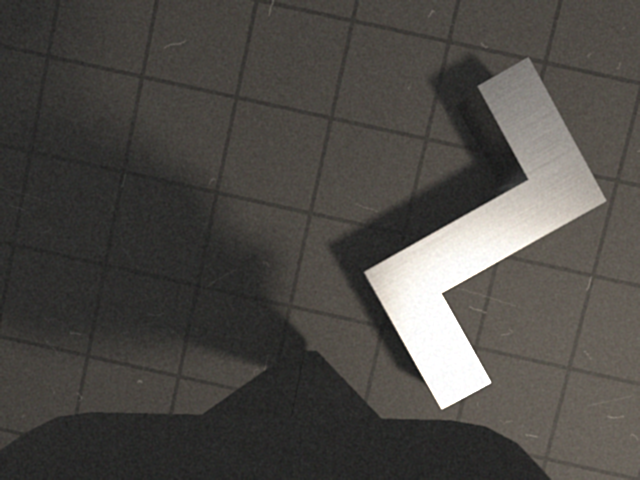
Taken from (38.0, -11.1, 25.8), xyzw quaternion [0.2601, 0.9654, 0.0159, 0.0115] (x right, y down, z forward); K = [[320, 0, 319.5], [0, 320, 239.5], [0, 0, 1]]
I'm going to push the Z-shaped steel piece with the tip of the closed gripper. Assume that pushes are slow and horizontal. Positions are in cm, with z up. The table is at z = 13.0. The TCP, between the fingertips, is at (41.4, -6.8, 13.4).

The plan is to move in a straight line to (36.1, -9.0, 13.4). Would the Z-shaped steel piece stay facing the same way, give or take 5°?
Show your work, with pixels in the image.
The push goes from (304, 366) to (394, 252).
In the image, it goes mostly up.
The center of mass is at (472, 236). Projected to the push's height, it's at (467, 235).
The push's line passes left of the center of mass.
Pushing up, left of the center of mass, turns it clockwise.
Answer: No
